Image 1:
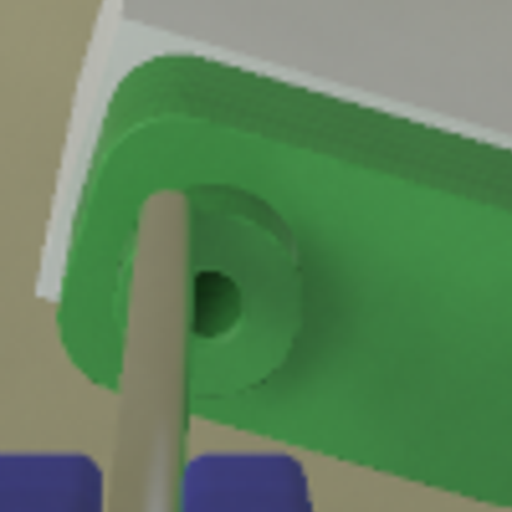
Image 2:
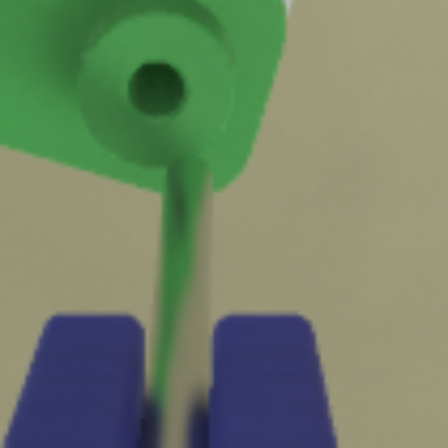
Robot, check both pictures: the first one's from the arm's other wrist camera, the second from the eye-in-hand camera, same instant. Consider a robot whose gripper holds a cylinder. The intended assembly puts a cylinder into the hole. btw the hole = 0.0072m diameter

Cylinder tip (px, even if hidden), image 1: [168, 215]
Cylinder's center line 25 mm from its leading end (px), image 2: [183, 277]

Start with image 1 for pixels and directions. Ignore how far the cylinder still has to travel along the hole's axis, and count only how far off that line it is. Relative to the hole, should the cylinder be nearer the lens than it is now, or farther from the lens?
Farther

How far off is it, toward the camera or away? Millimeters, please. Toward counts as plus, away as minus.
+10.4 mm
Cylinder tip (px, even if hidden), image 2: [189, 178]
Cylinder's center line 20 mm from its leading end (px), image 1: [159, 330]
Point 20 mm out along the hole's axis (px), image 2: [145, 169]
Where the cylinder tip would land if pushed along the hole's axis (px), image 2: [189, 173]
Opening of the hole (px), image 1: [209, 307]
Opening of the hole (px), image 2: [155, 91]

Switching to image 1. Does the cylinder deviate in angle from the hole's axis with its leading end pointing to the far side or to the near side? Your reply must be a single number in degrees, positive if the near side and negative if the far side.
3.9
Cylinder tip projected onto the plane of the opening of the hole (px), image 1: [168, 209]

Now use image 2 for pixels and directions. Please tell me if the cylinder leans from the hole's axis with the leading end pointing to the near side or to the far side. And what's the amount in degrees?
3.9° to the far side

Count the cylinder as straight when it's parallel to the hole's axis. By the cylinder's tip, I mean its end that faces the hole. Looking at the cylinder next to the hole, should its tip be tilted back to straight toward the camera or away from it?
Its tip should be tilted back toward the camera.
